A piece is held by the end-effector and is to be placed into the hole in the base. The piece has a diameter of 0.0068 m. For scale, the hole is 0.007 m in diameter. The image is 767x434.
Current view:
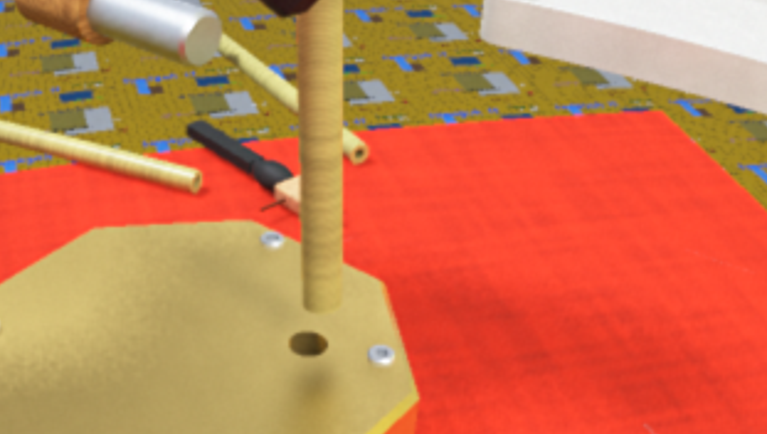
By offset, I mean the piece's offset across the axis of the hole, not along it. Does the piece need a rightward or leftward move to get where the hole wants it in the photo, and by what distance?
Leftward, 2.0 mm
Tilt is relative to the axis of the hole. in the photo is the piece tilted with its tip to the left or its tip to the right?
right
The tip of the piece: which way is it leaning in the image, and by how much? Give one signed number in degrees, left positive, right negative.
-3°
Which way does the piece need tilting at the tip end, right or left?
Left
